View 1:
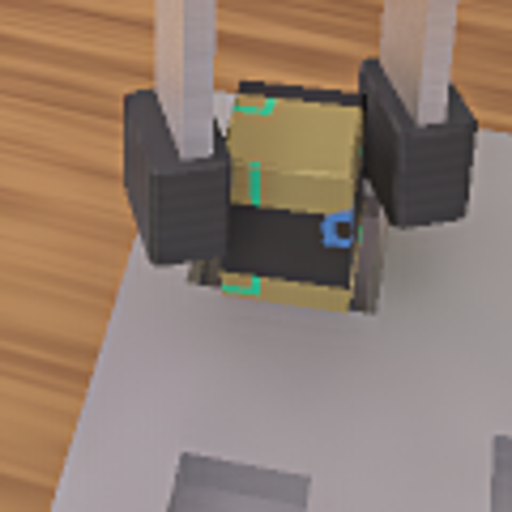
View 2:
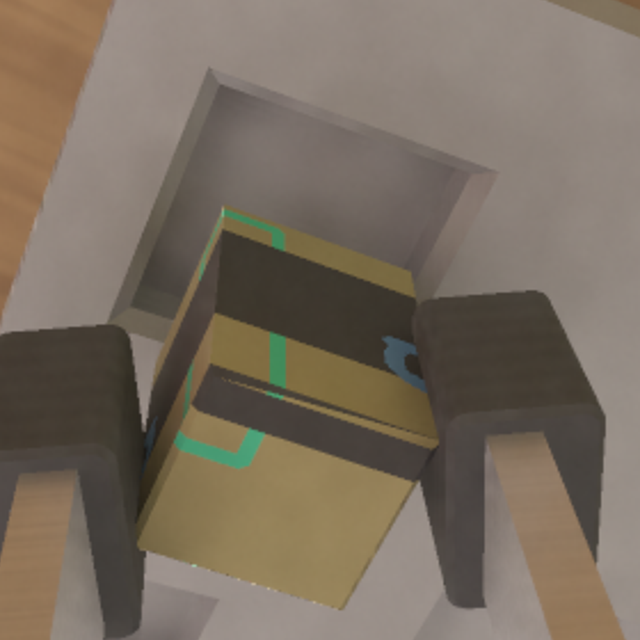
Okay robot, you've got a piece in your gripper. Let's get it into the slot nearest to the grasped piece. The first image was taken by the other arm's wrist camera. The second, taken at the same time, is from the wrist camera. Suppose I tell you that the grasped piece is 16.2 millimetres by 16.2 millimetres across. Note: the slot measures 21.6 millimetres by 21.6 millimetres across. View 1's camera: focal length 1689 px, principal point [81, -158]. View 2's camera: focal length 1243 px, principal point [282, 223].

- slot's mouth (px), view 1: [293, 231]
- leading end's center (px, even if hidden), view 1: [293, 261]
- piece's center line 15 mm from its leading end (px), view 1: [293, 175]
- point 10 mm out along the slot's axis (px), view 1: [296, 175]
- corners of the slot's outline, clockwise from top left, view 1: [227, 165], [382, 188], [365, 304], [198, 276]
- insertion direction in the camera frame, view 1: [0.02, 0.85, 0.52]
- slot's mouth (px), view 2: [297, 250]
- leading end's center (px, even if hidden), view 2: [280, 314]
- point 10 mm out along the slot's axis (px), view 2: [304, 317]
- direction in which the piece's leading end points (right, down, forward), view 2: [0.00, -0.47, 0.88]
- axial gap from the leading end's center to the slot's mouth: 0 mm
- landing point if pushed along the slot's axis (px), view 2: [280, 311]
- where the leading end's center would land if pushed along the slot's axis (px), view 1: [293, 264]
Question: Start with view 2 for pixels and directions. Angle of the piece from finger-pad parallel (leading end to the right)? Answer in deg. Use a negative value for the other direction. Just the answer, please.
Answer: 3
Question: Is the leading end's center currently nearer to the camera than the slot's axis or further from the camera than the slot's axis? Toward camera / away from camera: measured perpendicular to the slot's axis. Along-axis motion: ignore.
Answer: further
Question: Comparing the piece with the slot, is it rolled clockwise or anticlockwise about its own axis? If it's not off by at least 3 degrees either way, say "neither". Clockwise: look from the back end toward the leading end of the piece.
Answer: neither
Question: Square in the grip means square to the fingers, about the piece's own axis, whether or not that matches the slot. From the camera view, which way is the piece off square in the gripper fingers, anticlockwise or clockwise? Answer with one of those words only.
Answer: clockwise
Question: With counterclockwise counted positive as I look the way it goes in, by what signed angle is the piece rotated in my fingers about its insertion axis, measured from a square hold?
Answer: -26°
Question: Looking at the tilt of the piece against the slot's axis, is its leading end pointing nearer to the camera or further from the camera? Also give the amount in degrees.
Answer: 1 degree further
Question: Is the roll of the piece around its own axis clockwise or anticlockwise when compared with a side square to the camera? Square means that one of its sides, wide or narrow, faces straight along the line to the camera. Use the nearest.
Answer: clockwise
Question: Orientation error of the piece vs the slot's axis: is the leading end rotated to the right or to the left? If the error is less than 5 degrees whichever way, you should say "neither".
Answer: neither
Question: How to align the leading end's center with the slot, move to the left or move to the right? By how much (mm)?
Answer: 2 mm right
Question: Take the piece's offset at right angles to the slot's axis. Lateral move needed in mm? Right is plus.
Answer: 2 mm
